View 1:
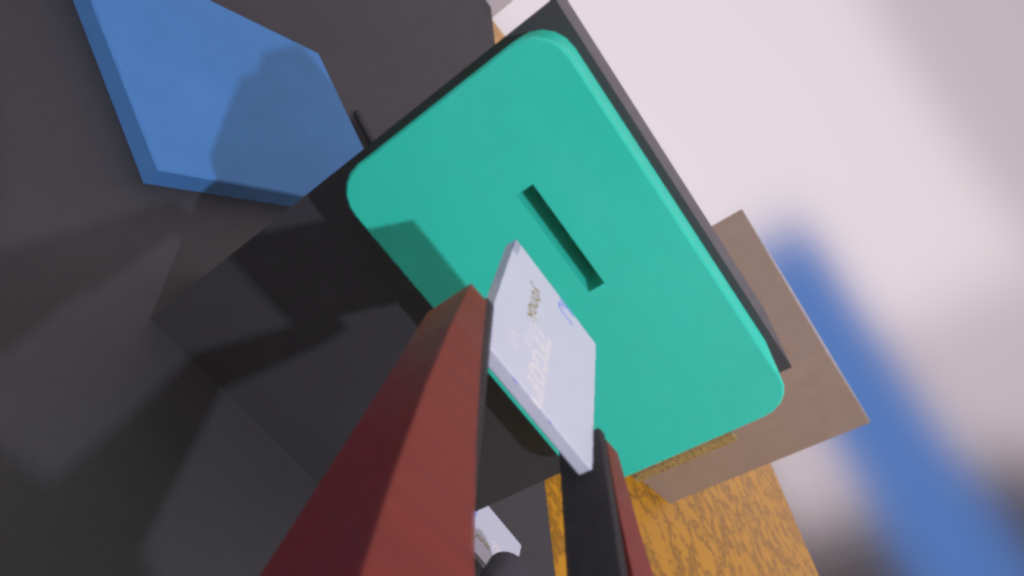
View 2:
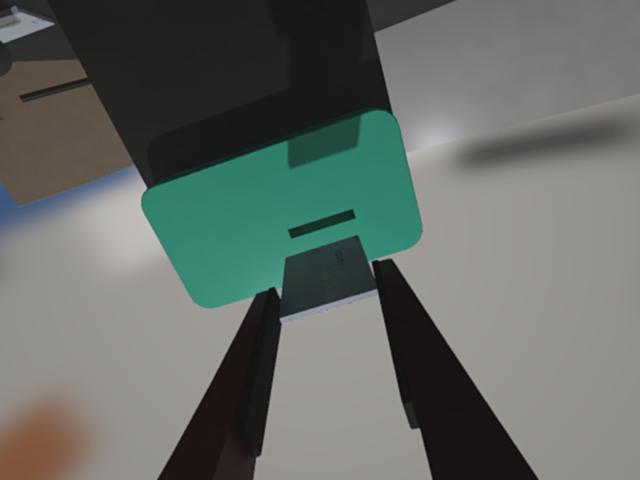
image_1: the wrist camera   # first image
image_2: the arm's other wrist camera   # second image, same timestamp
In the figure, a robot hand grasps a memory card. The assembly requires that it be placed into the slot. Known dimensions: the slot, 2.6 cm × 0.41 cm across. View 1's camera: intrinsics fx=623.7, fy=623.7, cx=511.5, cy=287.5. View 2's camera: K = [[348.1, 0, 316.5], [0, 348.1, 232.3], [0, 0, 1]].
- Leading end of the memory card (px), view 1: [552, 295]
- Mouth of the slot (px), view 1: [561, 240]
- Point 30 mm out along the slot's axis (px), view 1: [550, 309]
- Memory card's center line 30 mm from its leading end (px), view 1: [534, 400]
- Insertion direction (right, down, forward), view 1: [0.13, -0.45, 0.89]
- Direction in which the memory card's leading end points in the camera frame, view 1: [0.13, -0.44, 0.89]
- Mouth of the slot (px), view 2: [321, 224]
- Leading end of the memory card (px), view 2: [322, 248]
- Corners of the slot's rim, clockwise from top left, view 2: [287, 229], [353, 208], [356, 218], [291, 239]
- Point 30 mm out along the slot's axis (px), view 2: [326, 259]
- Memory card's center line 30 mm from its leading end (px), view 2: [328, 301]
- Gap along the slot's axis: 23.3 mm
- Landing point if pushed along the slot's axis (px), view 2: [319, 222]
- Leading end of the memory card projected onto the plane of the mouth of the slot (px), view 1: [560, 244]

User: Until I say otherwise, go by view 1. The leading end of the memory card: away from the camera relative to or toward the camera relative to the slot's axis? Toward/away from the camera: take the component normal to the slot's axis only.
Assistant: Away

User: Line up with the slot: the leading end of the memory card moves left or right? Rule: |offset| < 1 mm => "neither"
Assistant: neither
